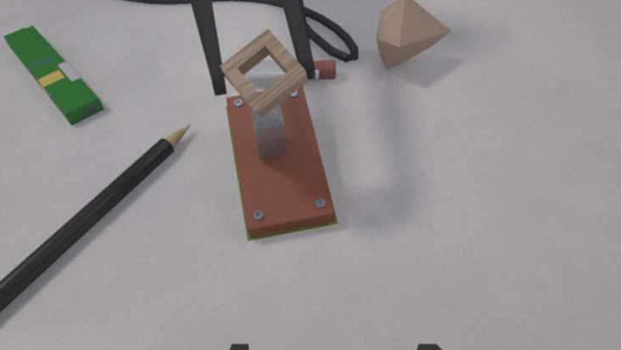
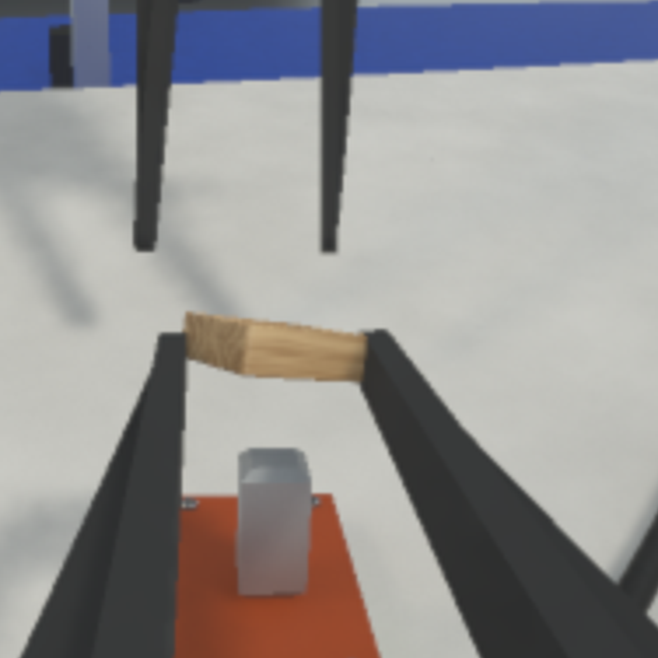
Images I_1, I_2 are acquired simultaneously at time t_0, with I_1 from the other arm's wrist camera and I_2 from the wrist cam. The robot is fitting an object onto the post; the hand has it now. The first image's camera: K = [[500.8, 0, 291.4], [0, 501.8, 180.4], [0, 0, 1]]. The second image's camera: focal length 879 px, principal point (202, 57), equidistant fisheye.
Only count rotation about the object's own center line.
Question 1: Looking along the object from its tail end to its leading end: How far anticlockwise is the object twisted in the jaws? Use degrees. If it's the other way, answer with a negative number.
27.1
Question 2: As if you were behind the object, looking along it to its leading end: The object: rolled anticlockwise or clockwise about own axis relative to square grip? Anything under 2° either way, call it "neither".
Anticlockwise
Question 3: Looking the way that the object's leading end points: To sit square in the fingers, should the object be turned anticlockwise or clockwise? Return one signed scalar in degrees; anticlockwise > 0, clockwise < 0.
-27.1
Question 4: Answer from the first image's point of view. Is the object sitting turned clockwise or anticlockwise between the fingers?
Anticlockwise
